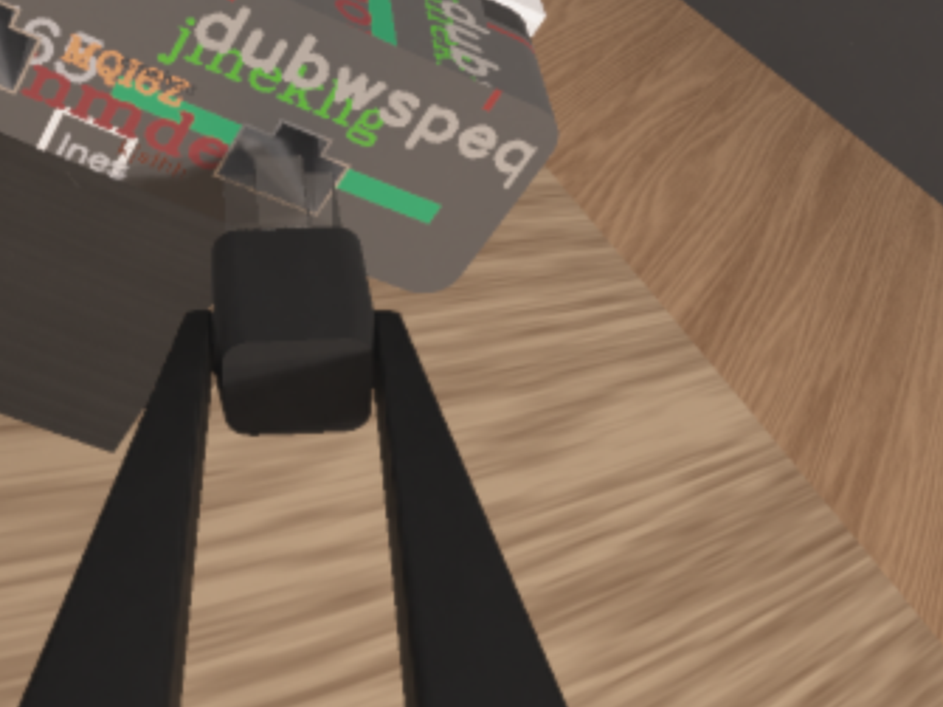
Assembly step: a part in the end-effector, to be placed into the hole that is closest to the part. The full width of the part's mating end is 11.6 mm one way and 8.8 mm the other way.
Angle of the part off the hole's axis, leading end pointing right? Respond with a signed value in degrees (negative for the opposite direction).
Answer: -3

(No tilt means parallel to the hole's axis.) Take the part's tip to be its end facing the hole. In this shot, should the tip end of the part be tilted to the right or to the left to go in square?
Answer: It should be tilted to the right.

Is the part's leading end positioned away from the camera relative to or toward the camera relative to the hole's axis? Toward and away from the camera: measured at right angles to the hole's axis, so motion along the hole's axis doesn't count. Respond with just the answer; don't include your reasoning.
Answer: Away

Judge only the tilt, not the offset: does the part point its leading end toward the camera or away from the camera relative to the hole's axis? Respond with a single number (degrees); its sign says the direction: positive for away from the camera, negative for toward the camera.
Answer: 8

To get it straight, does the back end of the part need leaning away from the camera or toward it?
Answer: Away from the camera

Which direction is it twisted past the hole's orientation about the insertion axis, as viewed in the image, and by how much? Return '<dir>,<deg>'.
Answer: counterclockwise,27

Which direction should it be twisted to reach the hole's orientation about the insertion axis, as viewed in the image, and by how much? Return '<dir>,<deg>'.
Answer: clockwise,27
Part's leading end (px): [278, 199]
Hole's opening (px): [281, 170]
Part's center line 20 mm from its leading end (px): [289, 304]
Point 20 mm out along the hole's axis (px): [282, 291]
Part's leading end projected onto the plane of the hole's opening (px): [278, 180]
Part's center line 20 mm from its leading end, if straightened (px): [279, 326]
